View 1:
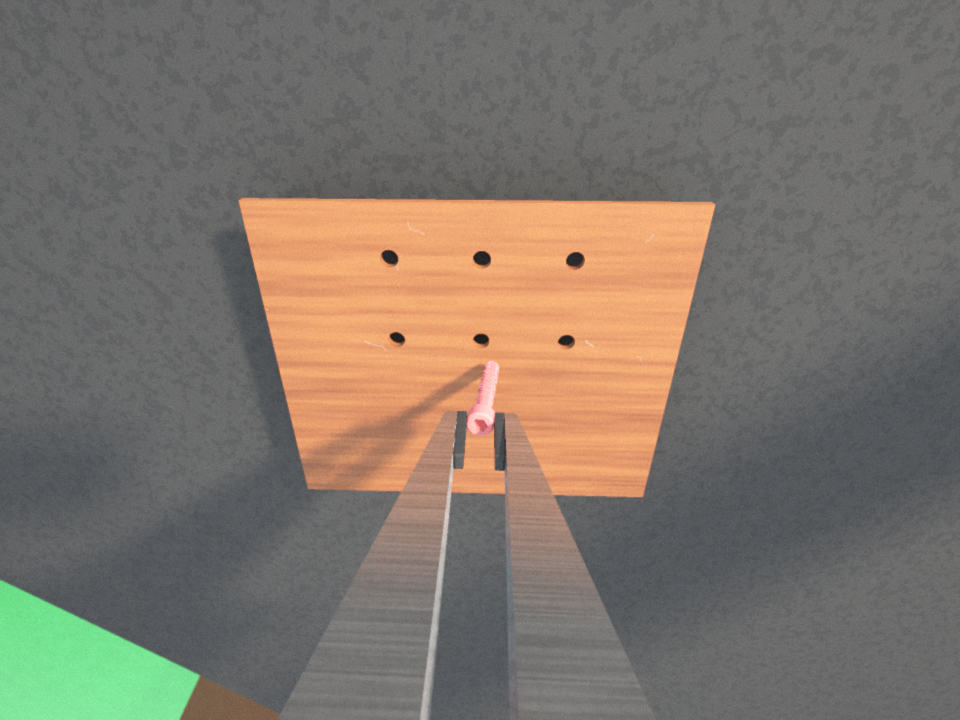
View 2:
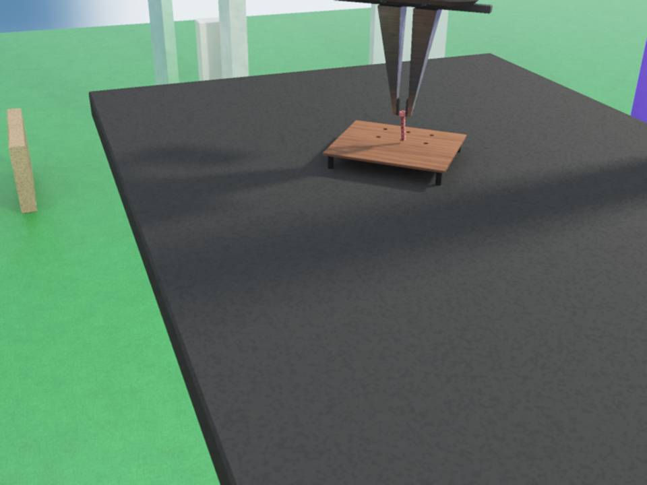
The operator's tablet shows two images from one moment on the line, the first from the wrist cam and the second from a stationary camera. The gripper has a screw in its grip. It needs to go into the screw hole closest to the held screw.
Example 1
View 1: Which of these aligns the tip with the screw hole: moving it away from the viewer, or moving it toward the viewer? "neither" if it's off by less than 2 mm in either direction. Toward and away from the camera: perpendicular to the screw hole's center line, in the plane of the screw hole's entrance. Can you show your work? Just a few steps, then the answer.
View 1: tip at x=491, y=367, screw hole at x=481, y=340
View 2: tip at x=403, y=140, screw hole at x=401, y=140
Let g be the gap along the axis, d the offset away from view 1's camera, and s the offset to the right in view 1
s ≈ 3.0 mm
In view 1 it looks 6.8 mm out along the axis: 0.49 g + 0.87 d - 0.02 s = 6.8
In view 2 it looks 0.1 mm out along the axis: 0.94 g - 0.34 d - 0.09 s = 0.1
Solving: g = 2.7 mm, d = 6.4 mm
=> toward
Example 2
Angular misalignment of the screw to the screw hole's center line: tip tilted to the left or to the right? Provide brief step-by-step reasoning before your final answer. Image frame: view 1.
Tip at x=491, y=367
20 mm back along its center line: x=482, y=410
If it were straight, that would be at x=491, y=414
The difference has a component of 9.0 px to the left
At about 4.38 px/mm, that's 9.0 / 4.38 = 2.1 mm
Its tail end leans asin(2.1 / 20) = 6° that way, so its tip points to the right
=> right
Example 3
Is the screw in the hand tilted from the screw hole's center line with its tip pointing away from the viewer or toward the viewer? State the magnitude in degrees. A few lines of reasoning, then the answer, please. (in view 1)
If it were straight, the screw would be seen about 32° from end-on
It's seen about 30° from end-on
Its tail end leans 32 - 30 = 2° toward the viewer, so its tip points away from the viewer
=> away, 2°
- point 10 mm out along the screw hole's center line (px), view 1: x=480, y=361
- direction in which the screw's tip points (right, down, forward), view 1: [0.13, -0.48, 0.87]
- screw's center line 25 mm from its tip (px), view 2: x=402, y=112
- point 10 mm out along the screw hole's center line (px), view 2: x=402, y=129
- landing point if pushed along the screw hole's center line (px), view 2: x=403, y=142
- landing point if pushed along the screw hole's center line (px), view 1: x=491, y=361
